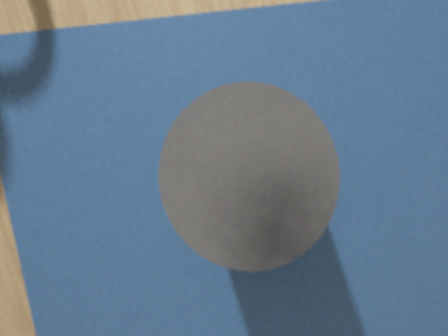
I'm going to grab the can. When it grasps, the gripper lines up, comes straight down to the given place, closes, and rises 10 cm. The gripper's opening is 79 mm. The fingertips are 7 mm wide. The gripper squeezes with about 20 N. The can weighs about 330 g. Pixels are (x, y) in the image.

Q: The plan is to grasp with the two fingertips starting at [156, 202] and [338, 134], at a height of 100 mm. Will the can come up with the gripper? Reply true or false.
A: true
